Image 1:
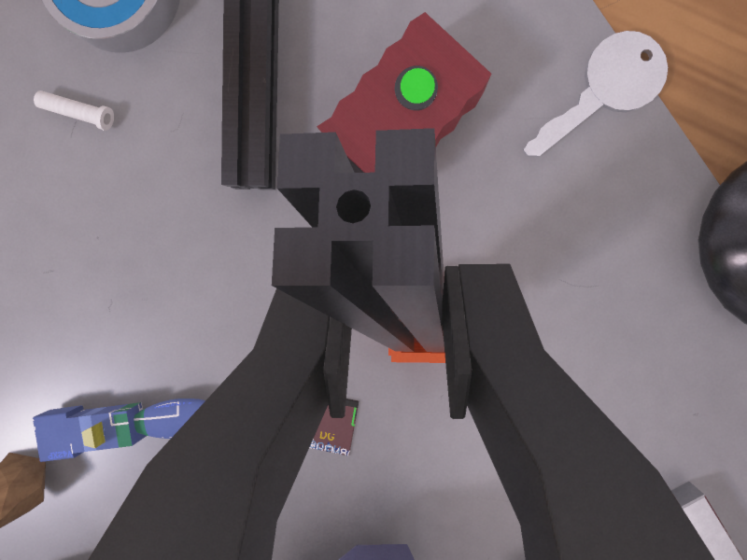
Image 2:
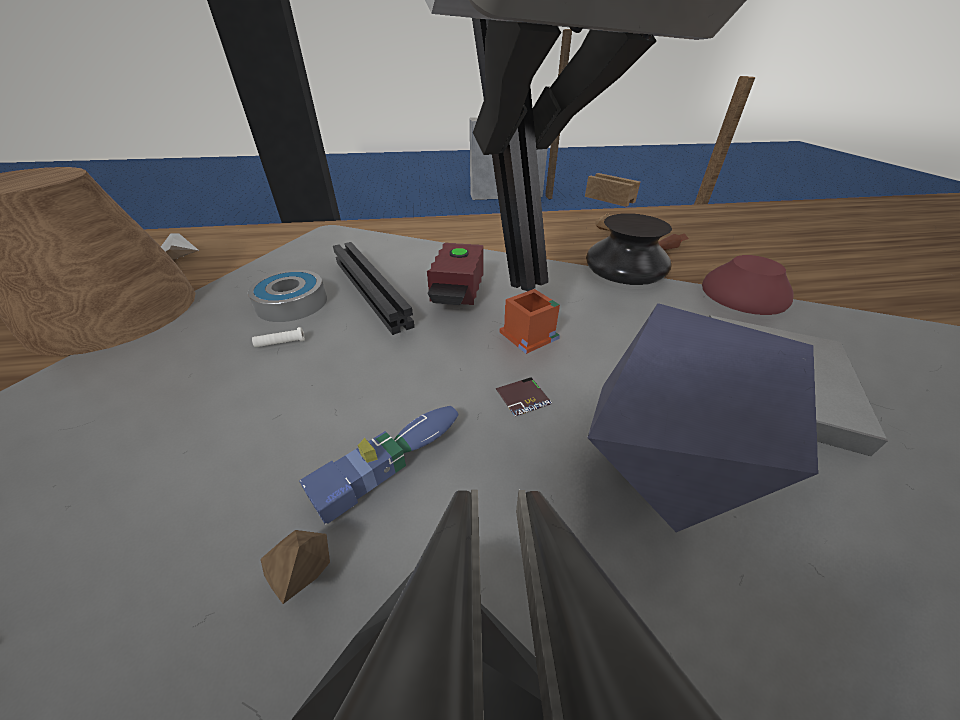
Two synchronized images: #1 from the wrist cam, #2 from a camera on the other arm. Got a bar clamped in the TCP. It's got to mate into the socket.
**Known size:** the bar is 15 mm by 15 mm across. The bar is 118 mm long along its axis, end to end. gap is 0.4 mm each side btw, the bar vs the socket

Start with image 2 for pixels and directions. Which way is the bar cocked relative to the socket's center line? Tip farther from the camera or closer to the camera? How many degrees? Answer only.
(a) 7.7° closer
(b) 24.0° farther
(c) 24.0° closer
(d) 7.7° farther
a
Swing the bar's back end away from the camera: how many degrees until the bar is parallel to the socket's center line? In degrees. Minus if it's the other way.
-7.7
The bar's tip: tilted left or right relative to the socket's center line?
Right
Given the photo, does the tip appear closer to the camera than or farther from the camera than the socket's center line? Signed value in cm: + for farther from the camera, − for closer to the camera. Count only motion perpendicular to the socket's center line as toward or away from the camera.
0.04
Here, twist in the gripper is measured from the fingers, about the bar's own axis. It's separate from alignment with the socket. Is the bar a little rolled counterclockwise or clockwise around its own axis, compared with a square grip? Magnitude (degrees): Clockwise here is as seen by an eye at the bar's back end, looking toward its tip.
Clockwise, 1.1°
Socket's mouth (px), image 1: [425, 328]
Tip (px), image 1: [420, 326]
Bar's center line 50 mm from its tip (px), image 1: [408, 304]
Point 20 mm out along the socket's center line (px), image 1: [426, 338]
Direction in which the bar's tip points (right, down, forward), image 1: [0.14, 0.18, 0.97]
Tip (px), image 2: [529, 284]
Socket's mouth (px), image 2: [532, 302]
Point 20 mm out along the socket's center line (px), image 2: [535, 270]
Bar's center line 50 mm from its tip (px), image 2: [518, 188]
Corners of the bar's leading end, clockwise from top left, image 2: [510, 286], [531, 277], [548, 282], [527, 291]
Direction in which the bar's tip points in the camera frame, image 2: [0.18, 0.85, 0.50]
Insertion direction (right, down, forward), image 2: [0.00, 0.77, 0.64]
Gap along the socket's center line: 1.09 cm
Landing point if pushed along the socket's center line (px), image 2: [527, 301]
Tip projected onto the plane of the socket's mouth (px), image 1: [420, 322]
